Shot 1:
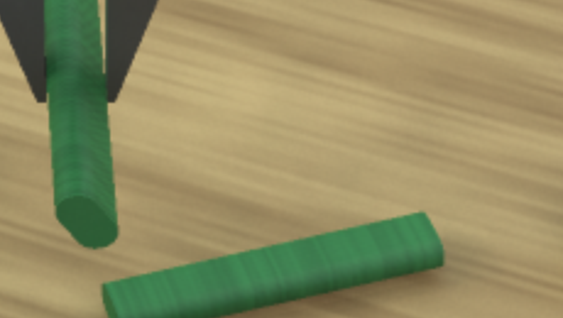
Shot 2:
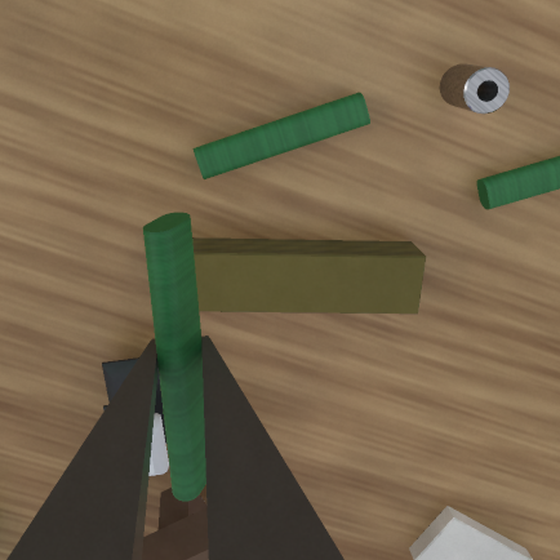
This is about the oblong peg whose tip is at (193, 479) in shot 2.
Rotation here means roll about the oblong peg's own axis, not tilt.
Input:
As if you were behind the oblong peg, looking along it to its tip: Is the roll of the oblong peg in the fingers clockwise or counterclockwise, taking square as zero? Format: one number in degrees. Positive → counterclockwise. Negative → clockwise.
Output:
-32
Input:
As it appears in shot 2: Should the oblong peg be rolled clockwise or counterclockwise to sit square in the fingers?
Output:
counterclockwise
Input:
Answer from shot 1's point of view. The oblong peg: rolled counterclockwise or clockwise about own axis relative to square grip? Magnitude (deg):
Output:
counterclockwise, 32°
